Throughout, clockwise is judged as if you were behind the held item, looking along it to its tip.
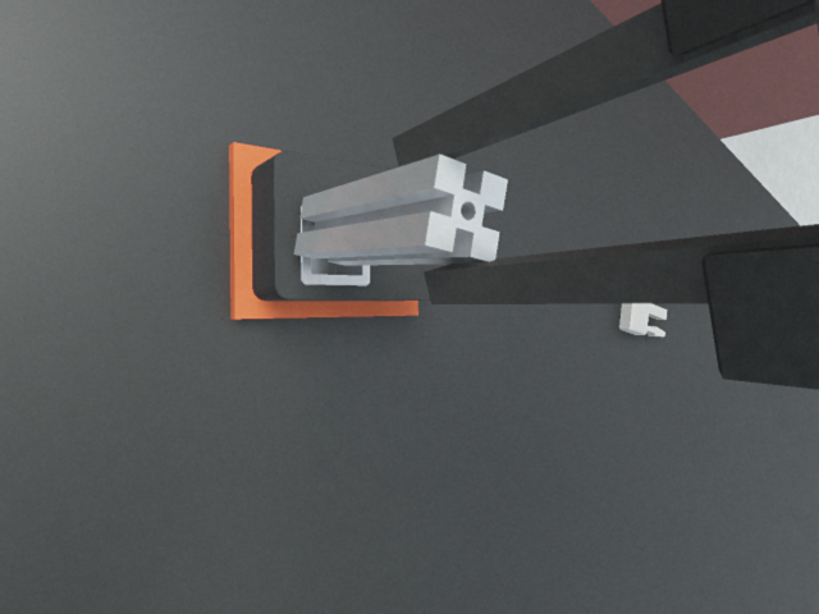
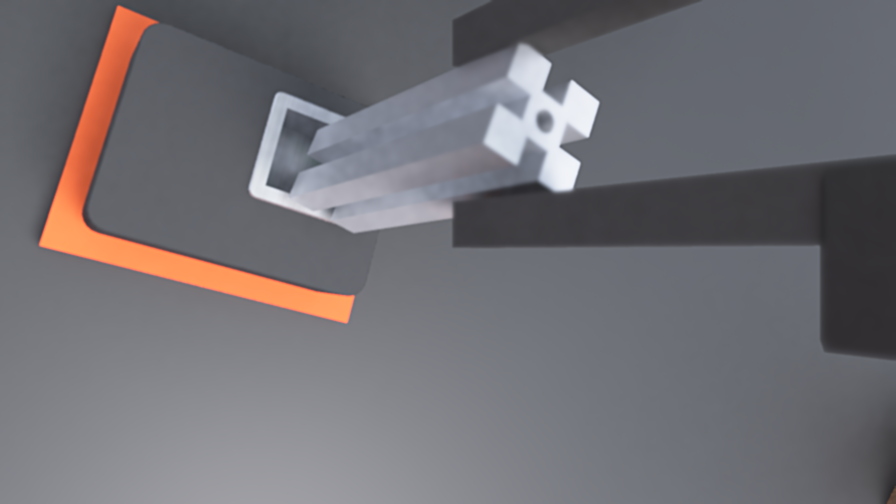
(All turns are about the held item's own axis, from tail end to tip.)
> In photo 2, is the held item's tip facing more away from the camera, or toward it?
away

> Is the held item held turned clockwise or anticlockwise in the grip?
clockwise
